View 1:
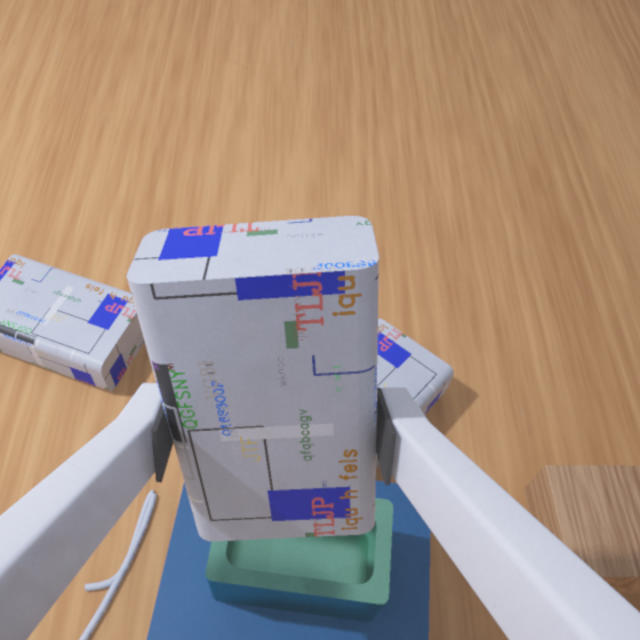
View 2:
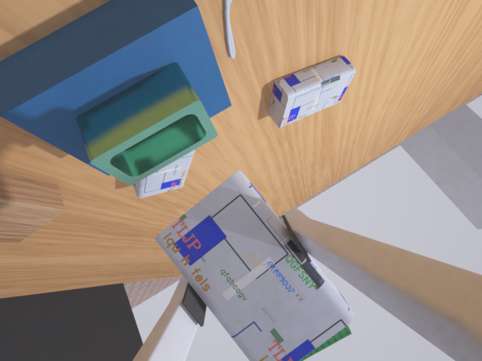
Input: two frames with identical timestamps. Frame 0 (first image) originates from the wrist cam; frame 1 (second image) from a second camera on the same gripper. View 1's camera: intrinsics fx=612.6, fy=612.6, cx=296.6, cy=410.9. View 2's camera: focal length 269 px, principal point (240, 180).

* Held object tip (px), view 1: (286, 503)
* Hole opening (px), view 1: (302, 538)
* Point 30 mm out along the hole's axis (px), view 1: (307, 505)
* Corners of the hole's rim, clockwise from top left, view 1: (236, 493), (377, 512), (372, 586), (223, 565)
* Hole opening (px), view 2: (161, 147)
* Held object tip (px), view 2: (200, 203)
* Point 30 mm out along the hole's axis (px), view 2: (184, 195)
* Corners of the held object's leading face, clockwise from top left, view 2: (151, 240), (237, 170), (242, 171), (170, 229)
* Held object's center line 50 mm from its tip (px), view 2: (271, 292)
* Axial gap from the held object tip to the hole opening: 39.3 mm
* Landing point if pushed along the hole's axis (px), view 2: (167, 138)
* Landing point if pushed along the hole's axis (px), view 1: (283, 548)

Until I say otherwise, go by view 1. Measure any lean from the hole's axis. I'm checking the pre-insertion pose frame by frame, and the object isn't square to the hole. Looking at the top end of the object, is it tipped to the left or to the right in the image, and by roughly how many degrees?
To the left, about 9°

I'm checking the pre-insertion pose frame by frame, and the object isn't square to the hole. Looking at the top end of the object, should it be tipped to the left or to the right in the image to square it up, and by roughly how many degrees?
To the right, about 9°

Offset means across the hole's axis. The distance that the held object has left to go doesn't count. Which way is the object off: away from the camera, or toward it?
toward

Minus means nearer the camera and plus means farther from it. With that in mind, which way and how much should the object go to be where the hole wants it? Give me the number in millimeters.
+4.0 mm

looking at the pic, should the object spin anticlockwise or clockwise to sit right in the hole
clockwise

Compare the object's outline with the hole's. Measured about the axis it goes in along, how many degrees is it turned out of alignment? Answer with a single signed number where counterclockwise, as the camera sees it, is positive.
+8 degrees

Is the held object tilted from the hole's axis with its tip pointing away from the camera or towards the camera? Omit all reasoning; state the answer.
Towards

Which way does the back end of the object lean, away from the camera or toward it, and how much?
Away from the camera, 19 degrees.

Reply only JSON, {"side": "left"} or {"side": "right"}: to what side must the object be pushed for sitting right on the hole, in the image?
{"side": "right"}

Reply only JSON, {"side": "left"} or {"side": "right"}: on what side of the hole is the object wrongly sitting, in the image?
{"side": "left"}

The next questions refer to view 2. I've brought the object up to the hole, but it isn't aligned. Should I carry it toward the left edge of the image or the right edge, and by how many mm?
The left edge, 5.0 mm

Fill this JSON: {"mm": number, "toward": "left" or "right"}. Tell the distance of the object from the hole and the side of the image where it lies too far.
{"mm": 5.0, "toward": "right"}
